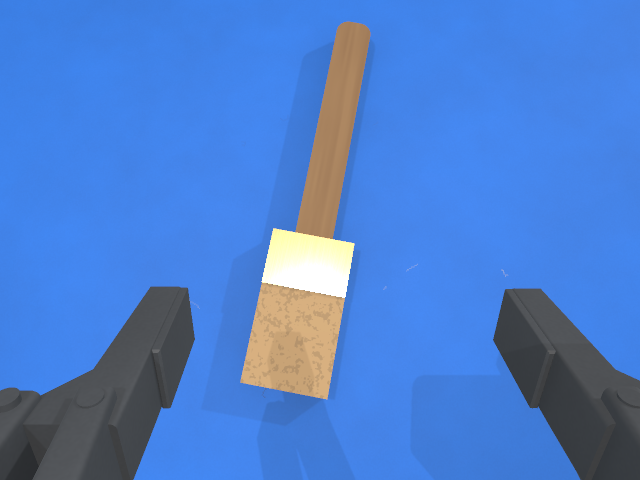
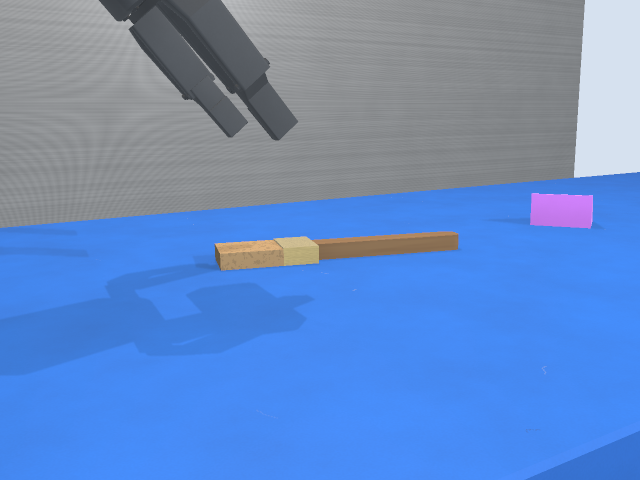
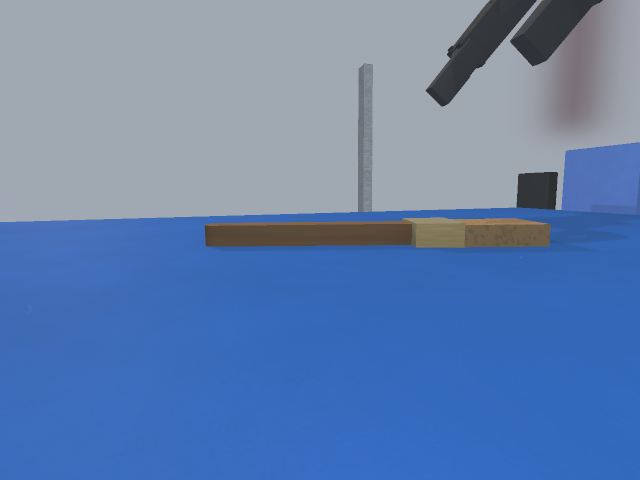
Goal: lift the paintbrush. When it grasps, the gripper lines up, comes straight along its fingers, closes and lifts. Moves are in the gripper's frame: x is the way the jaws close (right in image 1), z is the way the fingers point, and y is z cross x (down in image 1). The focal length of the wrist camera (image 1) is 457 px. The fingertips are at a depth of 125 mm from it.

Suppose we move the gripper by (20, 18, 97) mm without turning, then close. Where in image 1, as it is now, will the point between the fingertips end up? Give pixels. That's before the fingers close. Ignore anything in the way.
(371, 224)

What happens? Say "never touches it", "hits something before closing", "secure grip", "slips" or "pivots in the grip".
hits something before closing
